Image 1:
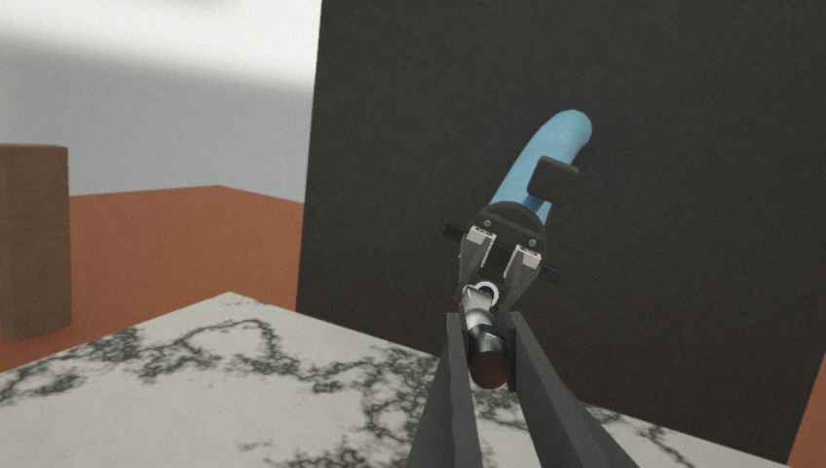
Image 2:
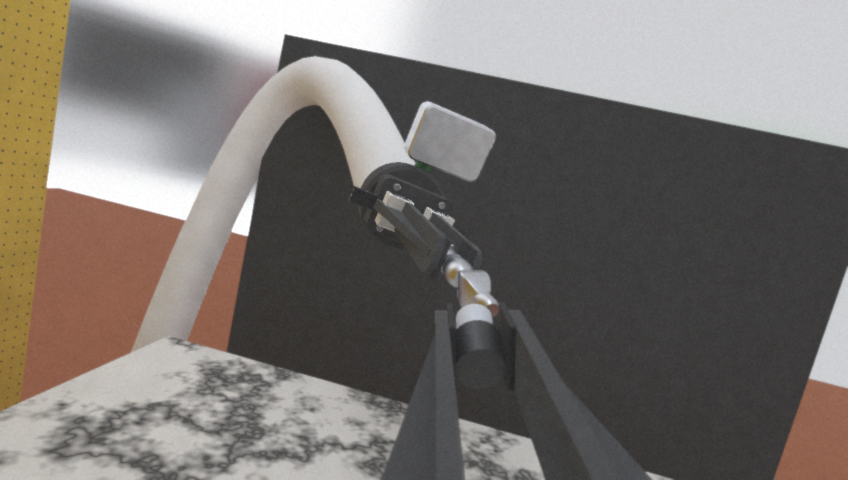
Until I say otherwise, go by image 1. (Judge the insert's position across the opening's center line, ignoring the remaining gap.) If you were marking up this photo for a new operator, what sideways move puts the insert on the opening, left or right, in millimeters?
Right, 6.9 mm
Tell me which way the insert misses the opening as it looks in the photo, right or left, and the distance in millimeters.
Left, 6.9 millimeters
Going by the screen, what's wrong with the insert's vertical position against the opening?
It's high
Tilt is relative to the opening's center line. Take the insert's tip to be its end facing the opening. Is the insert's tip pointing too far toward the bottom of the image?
No
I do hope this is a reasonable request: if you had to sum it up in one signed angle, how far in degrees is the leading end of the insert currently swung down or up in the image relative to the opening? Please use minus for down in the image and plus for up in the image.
+18°
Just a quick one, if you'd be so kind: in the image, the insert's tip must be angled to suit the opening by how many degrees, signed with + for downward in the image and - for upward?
+18°
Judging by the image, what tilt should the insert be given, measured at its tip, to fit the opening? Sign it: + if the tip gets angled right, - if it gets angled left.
4°
